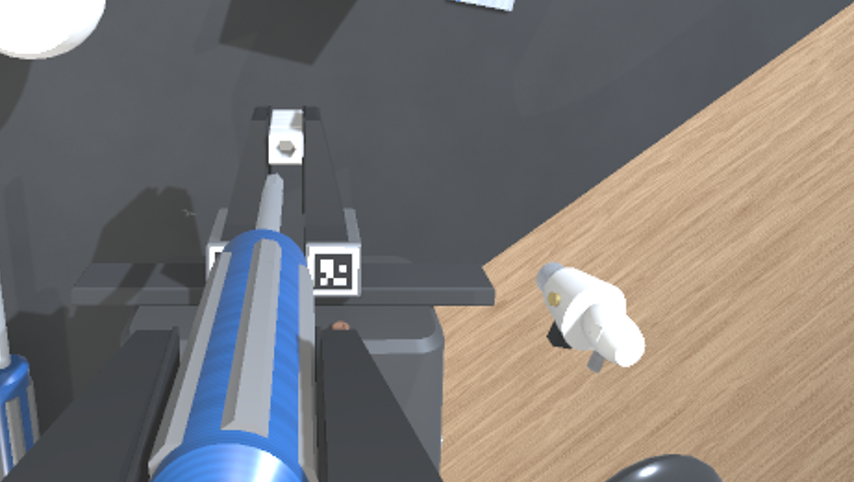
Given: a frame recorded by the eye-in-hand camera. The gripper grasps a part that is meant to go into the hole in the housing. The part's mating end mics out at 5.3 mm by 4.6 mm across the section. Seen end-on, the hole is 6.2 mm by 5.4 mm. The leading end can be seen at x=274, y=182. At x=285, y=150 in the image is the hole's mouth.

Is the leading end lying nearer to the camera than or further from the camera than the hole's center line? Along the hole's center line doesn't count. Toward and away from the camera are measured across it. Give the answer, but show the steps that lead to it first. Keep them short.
Leading end at x=274, y=182, hole at x=285, y=150
Gap along the axis ≈ 19.7 mm
Pushed straight in, it lands at x=277, y=154
Its miss has a component of 4.9 px further from the camera
Scale that way ≈ 3.09 px/mm
Offset = 4.9 / 3.09 = 1.6 mm
Answer: further

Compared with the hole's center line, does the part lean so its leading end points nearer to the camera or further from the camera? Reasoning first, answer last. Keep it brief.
If it were straight, the part would be seen about 25° from end-on
It's seen about 17° from end-on
Its rear end leans 25 - 17 = 8° nearer to the camera, so its leading end points further from the camera
Answer: further
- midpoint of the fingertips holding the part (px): x=247, y=382
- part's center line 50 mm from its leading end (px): x=264, y=256
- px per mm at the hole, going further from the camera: 3.1
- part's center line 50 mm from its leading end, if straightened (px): x=262, y=290
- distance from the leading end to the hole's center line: 2.8 mm
